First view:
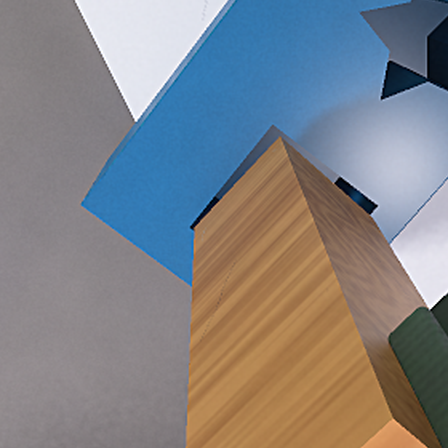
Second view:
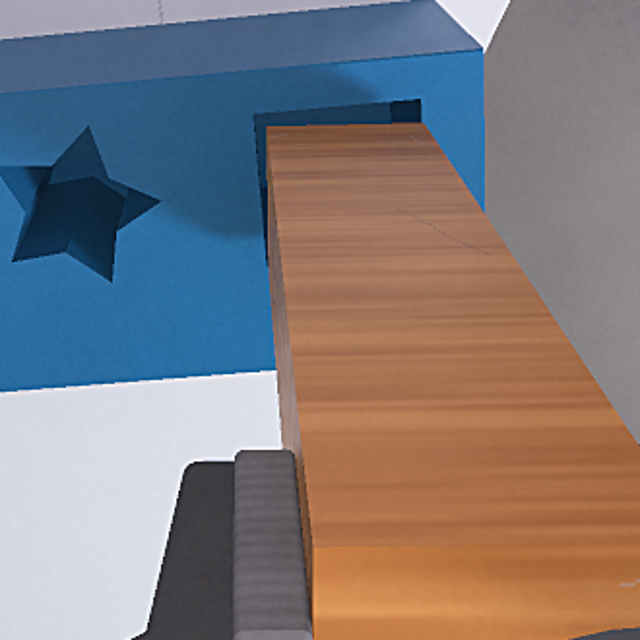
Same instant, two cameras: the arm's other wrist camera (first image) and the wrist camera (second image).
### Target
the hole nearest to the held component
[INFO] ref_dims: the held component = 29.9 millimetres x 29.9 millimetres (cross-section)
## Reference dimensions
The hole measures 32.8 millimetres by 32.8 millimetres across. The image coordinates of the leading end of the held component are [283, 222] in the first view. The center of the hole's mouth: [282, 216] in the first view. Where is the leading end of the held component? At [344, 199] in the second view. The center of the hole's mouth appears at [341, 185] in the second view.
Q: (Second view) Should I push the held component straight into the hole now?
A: Not yet. Roll the held component 4° anticlockwise, as seen from its rear end. Then guide it straight in.
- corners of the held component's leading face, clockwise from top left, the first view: [280, 135], [372, 217], [285, 304], [194, 227]
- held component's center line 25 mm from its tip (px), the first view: [293, 258]
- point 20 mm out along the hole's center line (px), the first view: [288, 241]
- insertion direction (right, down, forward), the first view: [0.07, -0.26, 0.96]
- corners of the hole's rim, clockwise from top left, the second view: [252, 114], [421, 98], [425, 252], [266, 266]
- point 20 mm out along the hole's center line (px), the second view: [352, 222]
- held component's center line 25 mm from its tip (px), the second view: [358, 246]
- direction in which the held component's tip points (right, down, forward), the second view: [0.01, -0.33, 0.94]
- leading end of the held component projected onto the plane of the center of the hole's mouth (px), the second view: [341, 187]
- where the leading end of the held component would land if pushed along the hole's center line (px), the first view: [281, 215]
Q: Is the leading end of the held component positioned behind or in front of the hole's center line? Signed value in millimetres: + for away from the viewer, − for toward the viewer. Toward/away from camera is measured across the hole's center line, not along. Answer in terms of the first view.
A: 0
